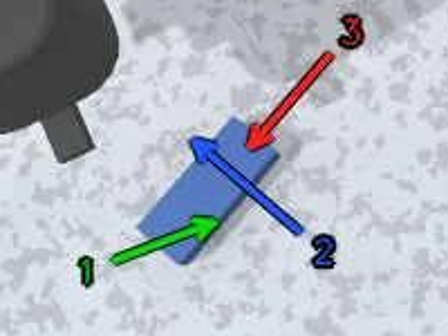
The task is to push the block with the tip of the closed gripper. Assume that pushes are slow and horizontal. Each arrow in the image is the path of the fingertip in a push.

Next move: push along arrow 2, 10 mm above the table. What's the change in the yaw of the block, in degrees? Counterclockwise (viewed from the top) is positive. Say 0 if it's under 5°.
60
